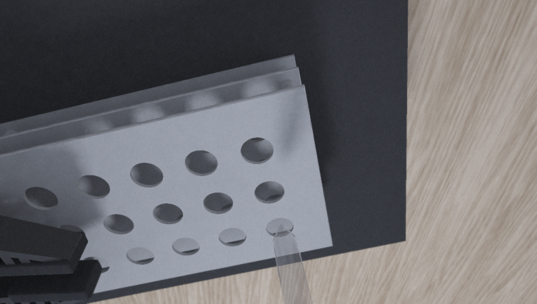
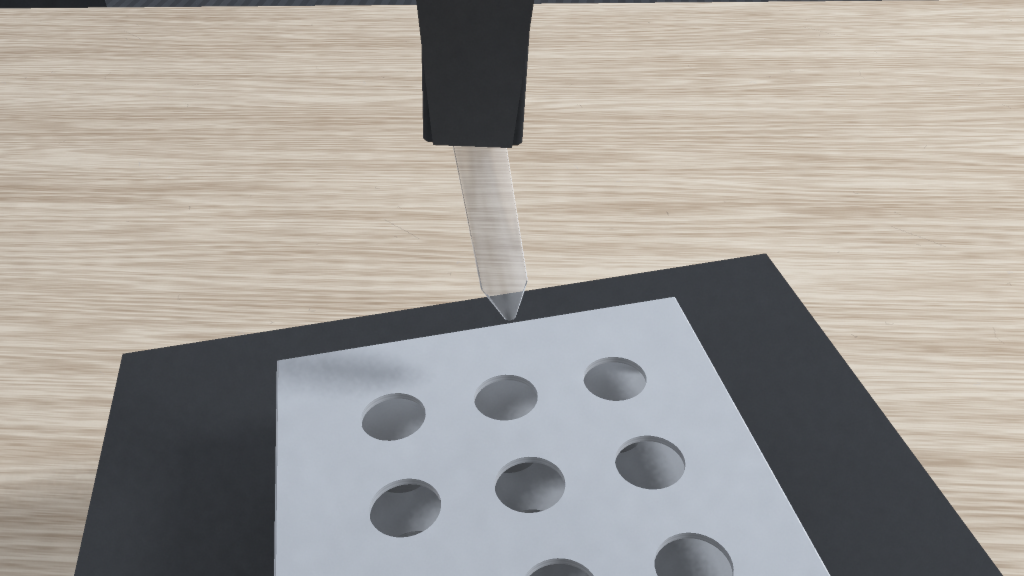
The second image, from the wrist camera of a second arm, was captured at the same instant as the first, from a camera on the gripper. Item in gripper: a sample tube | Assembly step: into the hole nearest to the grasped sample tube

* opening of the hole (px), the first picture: [269, 192]
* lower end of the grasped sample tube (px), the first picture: [281, 226]
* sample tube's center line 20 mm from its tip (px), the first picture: [290, 267]
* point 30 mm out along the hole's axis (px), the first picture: [275, 251]
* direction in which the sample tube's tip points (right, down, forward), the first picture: [-0.12, -0.50, 0.86]
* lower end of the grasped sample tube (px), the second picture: [509, 316]
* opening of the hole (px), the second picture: [505, 396]
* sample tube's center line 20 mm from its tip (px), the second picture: [493, 224]
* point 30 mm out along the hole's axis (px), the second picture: [498, 274]
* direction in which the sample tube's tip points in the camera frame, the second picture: [0.14, 0.81, 0.57]
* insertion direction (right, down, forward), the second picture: [0.04, 0.79, 0.62]
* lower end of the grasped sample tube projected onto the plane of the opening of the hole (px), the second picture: [513, 385]
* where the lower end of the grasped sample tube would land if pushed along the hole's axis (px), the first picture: [277, 194]
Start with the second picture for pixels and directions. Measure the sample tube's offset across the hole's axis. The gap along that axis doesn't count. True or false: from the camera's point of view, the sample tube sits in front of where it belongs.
False
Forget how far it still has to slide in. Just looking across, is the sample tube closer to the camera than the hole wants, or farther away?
farther away
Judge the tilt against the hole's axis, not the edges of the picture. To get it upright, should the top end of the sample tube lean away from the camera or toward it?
toward
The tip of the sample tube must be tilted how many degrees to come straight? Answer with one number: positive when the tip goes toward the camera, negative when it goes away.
-3°
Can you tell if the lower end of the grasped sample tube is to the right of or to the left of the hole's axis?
right
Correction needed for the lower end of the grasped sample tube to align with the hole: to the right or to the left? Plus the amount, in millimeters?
1.7 mm left
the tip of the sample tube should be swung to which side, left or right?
left
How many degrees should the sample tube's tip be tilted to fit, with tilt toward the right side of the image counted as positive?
-6°
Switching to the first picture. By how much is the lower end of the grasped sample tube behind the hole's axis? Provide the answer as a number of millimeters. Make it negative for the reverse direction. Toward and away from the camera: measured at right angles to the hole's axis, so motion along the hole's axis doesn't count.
1.8
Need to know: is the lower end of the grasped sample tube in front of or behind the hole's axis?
behind
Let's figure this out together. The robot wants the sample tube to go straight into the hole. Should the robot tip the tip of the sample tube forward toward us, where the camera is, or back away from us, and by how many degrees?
Forward toward us, 5 degrees.
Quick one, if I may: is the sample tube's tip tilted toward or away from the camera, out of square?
Away
